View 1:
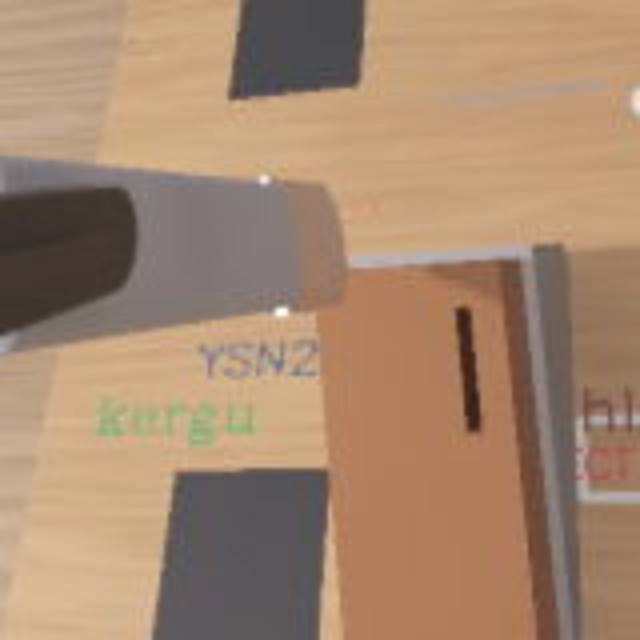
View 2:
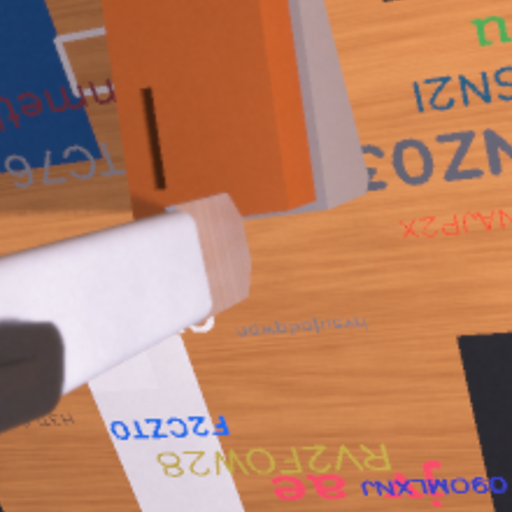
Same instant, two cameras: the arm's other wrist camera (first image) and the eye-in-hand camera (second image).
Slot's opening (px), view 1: x=468, y=369
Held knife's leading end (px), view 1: x=342, y=244
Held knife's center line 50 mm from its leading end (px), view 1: x=244, y=247
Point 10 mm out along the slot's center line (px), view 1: x=456, y=375
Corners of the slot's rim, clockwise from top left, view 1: x=454, y=307, x=470, y=306, x=483, y=433, x=466, y=433
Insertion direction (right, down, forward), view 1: [0.39, 0.10, 0.91]
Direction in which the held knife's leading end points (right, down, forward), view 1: [0.39, 0.10, 0.91]
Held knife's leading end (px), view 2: x=244, y=240
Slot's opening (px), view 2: x=152, y=139
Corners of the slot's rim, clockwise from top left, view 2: x=139, y=89, x=151, y=87, x=166, y=188, x=154, y=190
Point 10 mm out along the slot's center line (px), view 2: x=135, y=140
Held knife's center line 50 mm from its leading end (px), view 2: x=157, y=275
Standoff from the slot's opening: 7 mm
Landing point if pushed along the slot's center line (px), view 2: x=253, y=237
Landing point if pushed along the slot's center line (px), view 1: x=352, y=243
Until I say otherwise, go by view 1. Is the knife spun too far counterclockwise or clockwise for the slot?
Counterclockwise
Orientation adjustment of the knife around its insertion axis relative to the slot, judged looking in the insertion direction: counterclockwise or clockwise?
clockwise
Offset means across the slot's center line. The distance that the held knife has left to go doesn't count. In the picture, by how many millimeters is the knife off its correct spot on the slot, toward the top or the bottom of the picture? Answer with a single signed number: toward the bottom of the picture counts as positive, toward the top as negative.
-21 mm
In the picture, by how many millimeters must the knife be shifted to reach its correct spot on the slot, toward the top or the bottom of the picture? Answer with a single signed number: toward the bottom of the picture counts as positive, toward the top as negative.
+21 mm
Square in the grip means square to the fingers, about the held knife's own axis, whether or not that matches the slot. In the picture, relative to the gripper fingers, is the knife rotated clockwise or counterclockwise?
It's rotated counterclockwise.
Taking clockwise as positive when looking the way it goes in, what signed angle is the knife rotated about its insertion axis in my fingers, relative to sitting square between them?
-10.4°
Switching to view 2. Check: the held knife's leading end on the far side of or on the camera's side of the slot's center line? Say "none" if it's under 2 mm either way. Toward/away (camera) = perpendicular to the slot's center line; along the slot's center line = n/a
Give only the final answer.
Camera's side
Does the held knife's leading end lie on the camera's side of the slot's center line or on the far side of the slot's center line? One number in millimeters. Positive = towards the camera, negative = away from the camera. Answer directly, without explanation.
+16
